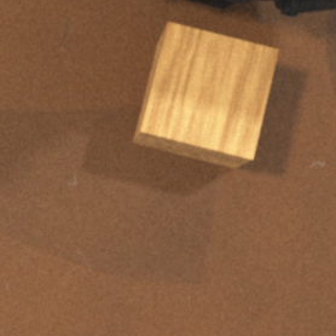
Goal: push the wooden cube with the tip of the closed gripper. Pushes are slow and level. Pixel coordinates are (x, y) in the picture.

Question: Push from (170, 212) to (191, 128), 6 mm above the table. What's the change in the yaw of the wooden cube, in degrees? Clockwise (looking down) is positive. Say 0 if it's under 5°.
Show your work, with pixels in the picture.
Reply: In the picture, it goes mostly up.
The center of mass is at (202, 98). Projected to the push's height, it's at (198, 102).
The push's line passes through the center of mass.
Pushing up, through the center of mass, slides it with almost no turn.
Answer: 0
